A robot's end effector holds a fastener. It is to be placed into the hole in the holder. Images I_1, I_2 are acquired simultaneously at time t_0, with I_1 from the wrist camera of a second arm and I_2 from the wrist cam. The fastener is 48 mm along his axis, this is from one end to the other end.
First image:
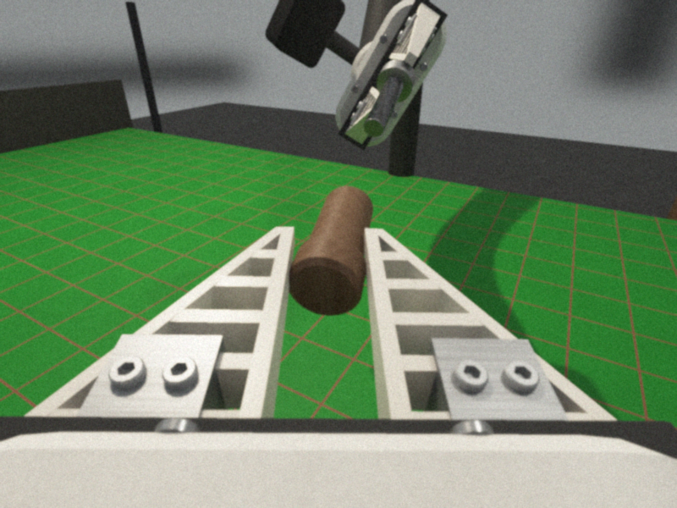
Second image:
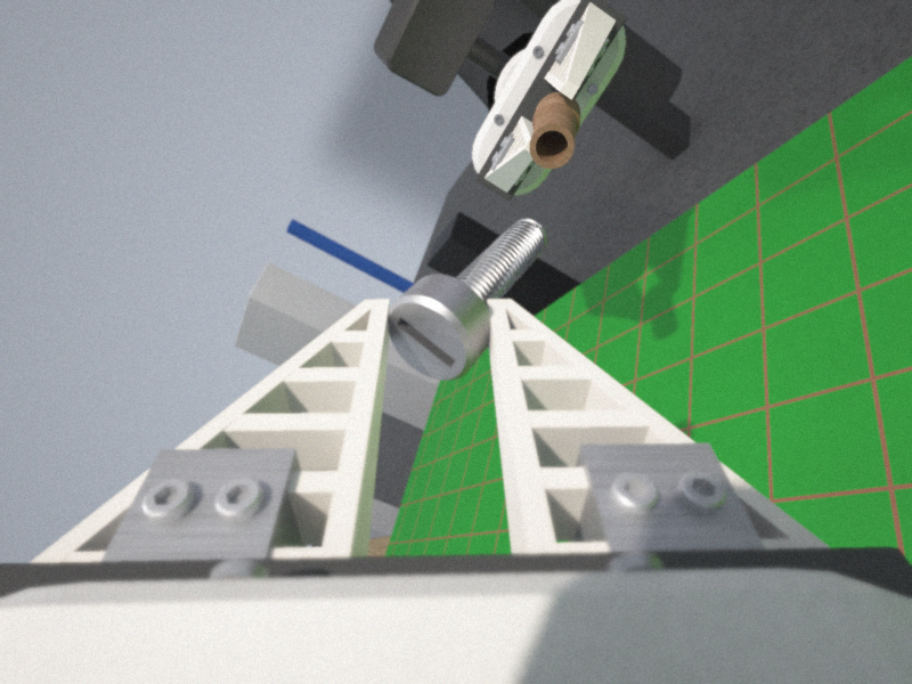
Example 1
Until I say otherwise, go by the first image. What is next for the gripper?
Swing the fastener's back end 5° to the left and 17° further from the camera, pivoting on its tip. Shift the fastener 1 mm further from the camera. Then guide it straight in.
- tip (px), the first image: (373, 128)
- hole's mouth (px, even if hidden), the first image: (348, 208)
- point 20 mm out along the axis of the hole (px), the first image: (357, 180)
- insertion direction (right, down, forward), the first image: [-0.18, 0.59, -0.79]
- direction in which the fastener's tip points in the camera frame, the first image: [-0.33, 0.75, -0.57]
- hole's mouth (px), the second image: (551, 146)
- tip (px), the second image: (528, 236)
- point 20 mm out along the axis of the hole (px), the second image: (547, 166)
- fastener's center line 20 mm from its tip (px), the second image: (492, 273)
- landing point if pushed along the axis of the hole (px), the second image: (548, 144)
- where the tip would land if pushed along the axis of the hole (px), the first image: (349, 204)
